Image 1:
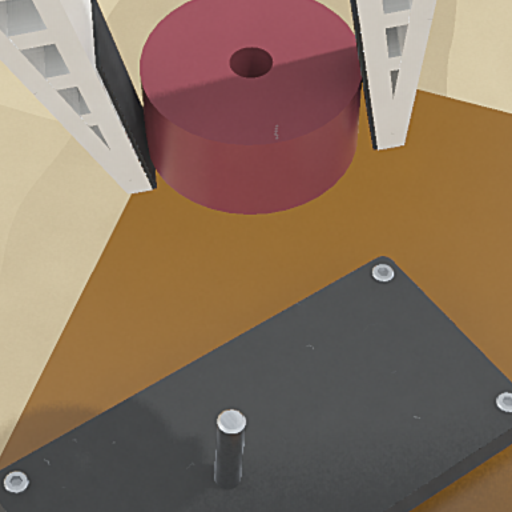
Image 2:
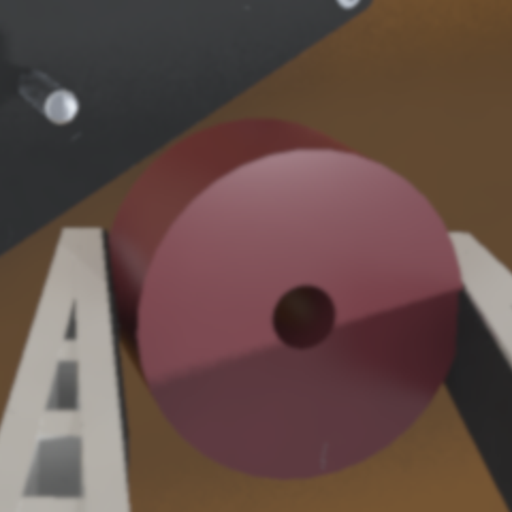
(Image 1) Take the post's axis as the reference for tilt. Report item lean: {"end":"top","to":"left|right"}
{"end":"top","to":"left"}
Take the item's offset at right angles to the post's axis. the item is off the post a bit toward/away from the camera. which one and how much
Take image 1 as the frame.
toward, 1.2 mm
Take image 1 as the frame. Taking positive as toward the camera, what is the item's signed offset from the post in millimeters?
+1.2 mm
